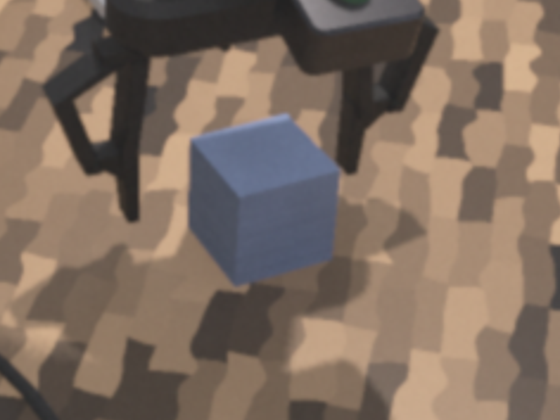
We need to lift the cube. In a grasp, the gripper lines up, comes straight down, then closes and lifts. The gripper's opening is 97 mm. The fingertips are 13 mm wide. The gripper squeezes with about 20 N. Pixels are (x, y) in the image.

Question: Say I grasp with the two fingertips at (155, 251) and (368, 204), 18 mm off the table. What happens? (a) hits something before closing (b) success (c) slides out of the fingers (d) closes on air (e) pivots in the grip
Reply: b
